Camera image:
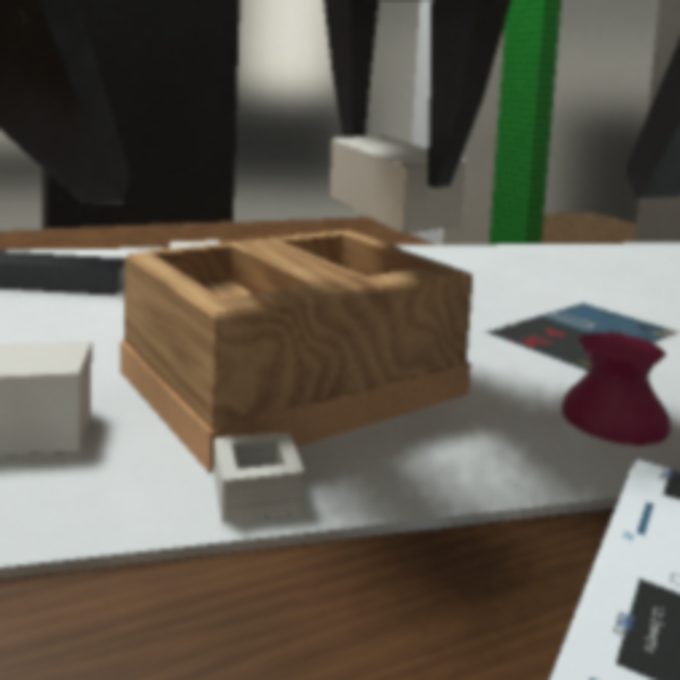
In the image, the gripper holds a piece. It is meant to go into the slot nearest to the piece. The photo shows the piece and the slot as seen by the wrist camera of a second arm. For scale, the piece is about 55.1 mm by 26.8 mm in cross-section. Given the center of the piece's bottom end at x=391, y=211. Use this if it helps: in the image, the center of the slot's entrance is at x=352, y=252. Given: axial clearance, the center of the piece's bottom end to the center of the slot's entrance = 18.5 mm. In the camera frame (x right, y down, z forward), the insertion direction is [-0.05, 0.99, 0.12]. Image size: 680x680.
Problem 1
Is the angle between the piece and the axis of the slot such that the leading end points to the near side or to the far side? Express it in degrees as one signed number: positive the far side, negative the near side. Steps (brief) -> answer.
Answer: If it were straight, the piece would be seen about 80° from end-on
It's seen about 74° from end-on
Its rear end leans 80 - 74 = 6° to the near side, so its leading end points to the far side
Answer: 6
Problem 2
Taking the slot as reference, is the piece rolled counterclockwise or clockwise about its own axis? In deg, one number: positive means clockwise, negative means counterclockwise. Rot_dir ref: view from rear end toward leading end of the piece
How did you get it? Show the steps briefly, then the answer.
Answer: Across its leading end, its midline runs from x=363, y=214 to x=418, y=208
Matched to the slot, that would run from x=364, y=215 to x=416, y=207
So it's rolled about 6° clockwise
Answer: 6
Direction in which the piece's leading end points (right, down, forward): [-0.04, 0.98, 0.21]
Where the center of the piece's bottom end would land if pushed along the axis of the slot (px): x=389, y=255
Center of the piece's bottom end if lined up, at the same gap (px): x=355, y=208
